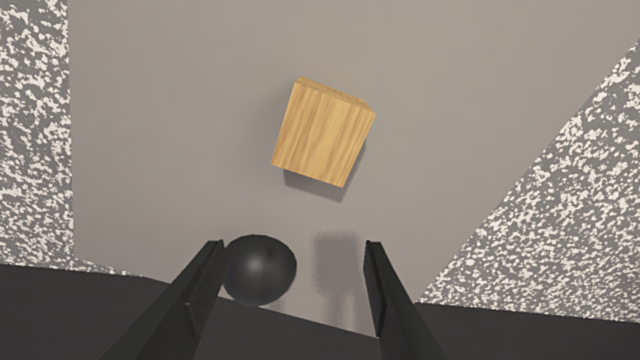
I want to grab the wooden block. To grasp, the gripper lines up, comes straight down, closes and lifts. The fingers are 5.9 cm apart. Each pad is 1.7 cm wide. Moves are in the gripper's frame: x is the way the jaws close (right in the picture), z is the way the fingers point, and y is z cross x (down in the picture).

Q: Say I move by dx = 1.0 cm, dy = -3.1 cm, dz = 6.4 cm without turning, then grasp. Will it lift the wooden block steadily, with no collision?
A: Yes.
